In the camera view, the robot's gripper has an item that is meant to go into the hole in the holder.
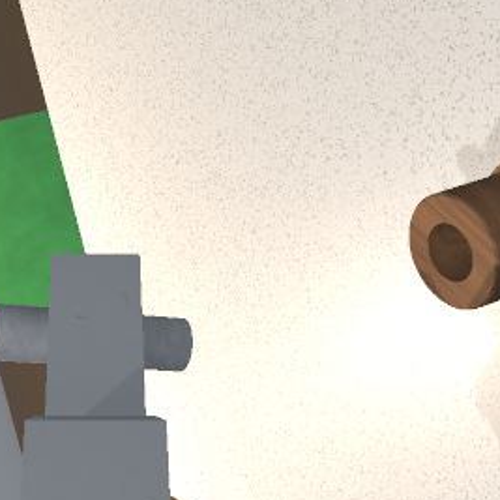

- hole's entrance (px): (449,252)
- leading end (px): (181,344)
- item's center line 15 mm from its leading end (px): (88,338)
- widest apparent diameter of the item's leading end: 53 px
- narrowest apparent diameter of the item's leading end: 22 px
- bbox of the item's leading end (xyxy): [170, 318, 192, 371]
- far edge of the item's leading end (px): (170,347)
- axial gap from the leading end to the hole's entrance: 50.7 mm
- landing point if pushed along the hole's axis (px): (442,255)
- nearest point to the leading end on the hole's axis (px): (186,342)
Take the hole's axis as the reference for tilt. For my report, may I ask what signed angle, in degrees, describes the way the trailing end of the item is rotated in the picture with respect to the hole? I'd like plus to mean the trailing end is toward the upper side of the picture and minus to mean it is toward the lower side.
+21°
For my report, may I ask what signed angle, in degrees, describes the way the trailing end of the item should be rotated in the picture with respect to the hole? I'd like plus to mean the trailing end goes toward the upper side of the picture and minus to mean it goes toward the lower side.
-21°
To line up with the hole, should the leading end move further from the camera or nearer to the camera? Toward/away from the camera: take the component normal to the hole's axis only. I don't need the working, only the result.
nearer
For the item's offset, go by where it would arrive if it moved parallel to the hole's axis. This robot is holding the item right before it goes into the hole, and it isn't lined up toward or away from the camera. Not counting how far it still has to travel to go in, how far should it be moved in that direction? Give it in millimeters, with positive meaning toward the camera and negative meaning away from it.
+2.0 mm
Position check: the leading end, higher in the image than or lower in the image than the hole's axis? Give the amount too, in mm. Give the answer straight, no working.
lower, 0.1 mm
